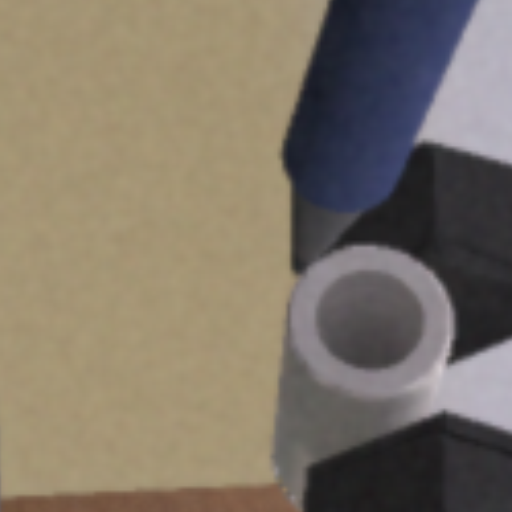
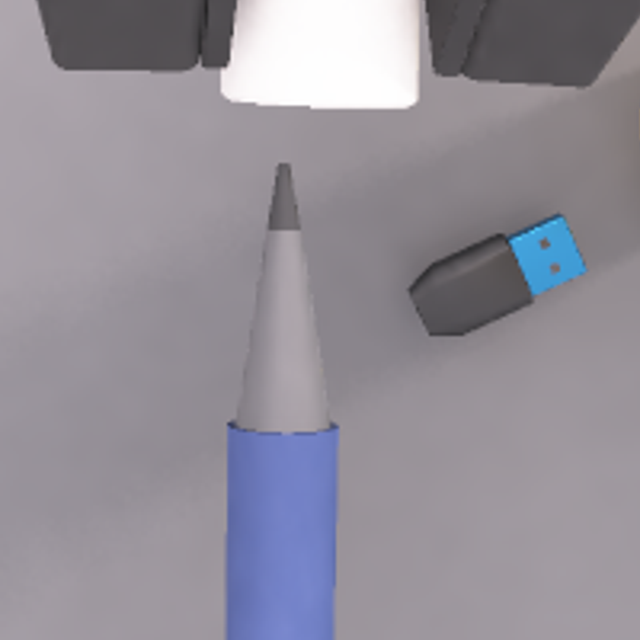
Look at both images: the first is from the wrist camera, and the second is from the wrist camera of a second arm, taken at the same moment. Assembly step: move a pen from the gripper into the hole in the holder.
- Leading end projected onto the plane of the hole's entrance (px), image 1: [294, 299]
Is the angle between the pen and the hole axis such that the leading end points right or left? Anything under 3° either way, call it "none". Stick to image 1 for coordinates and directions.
Left
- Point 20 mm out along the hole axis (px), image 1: [392, 207]
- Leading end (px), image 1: [297, 272]
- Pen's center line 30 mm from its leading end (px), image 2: [280, 560]
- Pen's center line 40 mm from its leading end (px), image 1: [399, 7]
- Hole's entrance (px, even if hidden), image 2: [319, 100]
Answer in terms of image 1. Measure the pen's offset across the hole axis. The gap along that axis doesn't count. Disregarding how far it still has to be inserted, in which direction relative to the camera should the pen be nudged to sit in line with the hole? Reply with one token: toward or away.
toward
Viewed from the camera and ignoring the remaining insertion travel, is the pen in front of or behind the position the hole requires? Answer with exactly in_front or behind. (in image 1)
behind
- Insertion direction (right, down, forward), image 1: [0.00, 0.24, 0.97]
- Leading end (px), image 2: [283, 163]
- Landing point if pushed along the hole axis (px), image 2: [285, 94]
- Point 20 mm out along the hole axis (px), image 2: [310, 378]
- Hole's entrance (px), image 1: [370, 319]
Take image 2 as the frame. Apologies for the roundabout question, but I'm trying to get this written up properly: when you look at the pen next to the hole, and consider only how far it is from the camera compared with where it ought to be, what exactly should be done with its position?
Move it closer to the camera
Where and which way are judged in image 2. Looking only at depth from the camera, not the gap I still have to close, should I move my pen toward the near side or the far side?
Toward the near side.
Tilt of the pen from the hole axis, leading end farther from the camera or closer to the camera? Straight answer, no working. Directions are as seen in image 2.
Farther
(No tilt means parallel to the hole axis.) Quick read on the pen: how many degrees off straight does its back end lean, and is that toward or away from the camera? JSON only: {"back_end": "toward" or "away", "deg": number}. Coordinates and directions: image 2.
{"back_end": "toward", "deg": 6}
